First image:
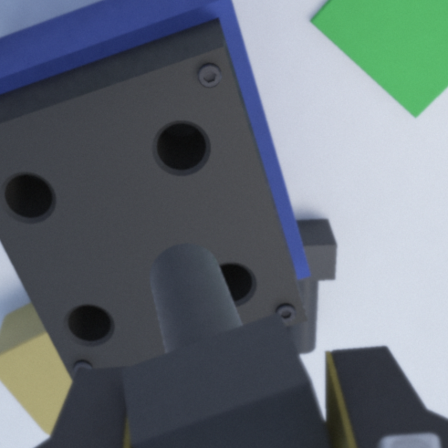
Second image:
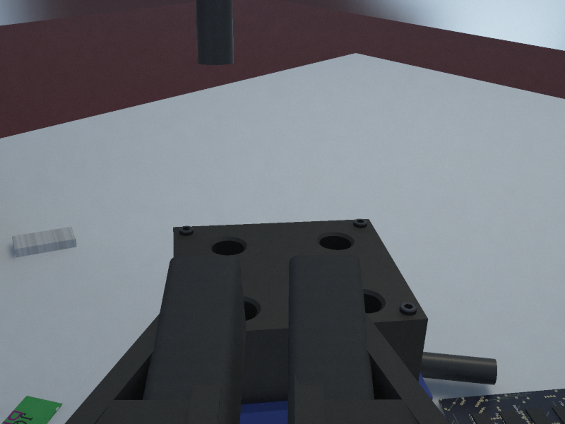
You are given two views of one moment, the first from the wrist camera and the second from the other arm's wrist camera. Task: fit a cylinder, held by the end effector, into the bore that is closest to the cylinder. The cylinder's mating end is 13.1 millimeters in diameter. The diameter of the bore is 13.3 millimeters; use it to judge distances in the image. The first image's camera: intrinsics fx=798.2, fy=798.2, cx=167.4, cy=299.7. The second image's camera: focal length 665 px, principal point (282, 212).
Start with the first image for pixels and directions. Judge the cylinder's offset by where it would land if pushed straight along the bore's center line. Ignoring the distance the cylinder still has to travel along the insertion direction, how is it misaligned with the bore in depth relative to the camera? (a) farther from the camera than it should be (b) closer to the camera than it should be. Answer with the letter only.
b
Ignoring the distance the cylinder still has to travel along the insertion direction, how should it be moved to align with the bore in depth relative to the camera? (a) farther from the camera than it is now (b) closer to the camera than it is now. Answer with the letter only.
a
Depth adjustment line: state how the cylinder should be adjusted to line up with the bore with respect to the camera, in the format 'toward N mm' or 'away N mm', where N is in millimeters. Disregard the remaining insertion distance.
away 4.4 mm
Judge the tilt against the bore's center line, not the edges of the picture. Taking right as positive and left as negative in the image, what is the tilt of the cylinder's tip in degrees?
-8°
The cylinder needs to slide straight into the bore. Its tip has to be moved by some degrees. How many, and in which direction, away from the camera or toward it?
3 degrees, toward the camera.
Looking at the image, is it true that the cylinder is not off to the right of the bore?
No
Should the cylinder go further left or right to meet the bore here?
left
